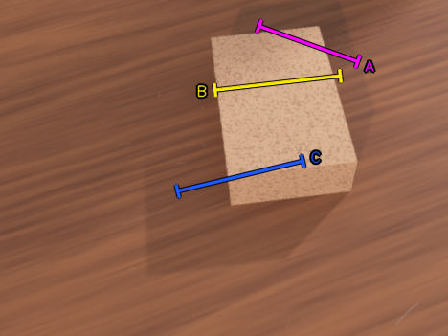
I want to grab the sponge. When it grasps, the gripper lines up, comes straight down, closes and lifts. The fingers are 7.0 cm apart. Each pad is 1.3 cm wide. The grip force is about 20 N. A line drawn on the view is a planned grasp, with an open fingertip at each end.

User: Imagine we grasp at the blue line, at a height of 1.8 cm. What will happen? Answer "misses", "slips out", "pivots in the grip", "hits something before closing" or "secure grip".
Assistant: hits something before closing
